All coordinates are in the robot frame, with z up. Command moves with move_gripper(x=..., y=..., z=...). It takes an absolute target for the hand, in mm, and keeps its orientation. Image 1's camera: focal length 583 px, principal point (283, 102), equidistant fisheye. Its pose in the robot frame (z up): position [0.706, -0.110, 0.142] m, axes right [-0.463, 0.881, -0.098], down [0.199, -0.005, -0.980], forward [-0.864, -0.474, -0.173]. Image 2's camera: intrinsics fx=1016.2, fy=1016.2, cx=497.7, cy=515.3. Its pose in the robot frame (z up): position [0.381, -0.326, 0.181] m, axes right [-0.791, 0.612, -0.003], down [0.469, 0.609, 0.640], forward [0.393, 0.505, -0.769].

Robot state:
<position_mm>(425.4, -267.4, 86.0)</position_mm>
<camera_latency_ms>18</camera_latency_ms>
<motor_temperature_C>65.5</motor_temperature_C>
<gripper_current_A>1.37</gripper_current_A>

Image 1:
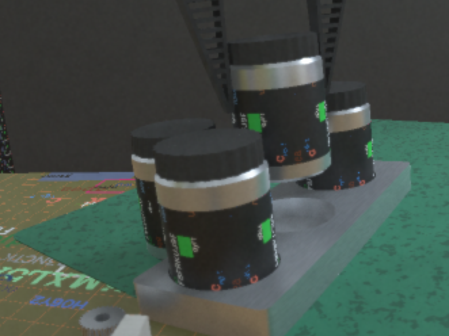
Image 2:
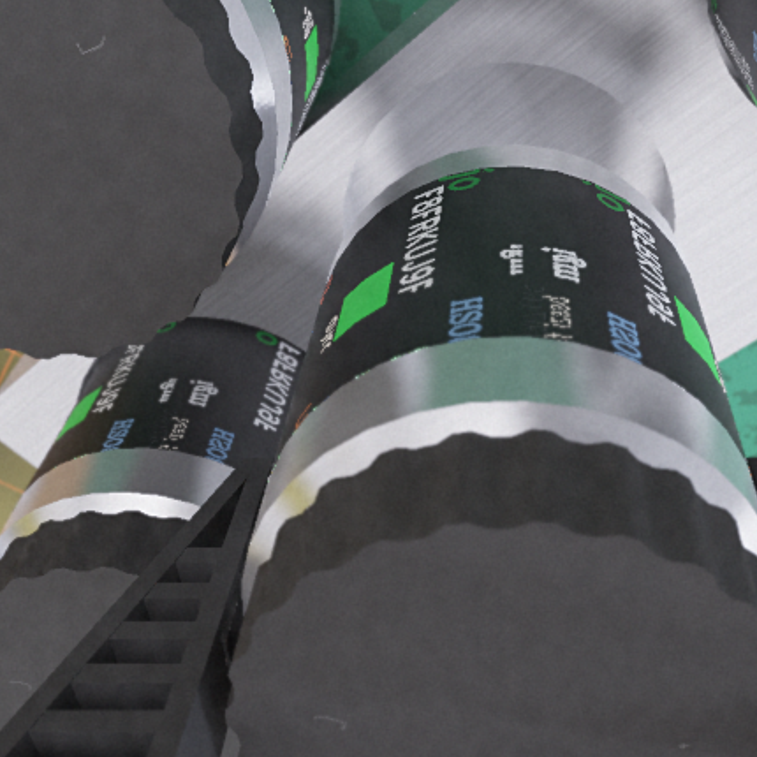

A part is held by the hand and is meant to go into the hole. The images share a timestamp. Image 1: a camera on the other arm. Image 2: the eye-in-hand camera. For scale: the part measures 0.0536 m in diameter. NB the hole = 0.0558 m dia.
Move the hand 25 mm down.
move_gripper(x=425.4, y=-267.4, z=61.0)
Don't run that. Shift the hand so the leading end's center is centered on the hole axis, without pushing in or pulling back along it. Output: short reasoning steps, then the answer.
Now at (425.4, -267.4, 86.0)
Move by (-0.4, -0.4, 0.0)
x: 425.4 - 0.4 = 425.0
y: -267.4 - 0.4 = -267.8
z: 86.0 + 0.0 = 86.0
Final answer: move_gripper(x=425.0, y=-267.8, z=86.0)
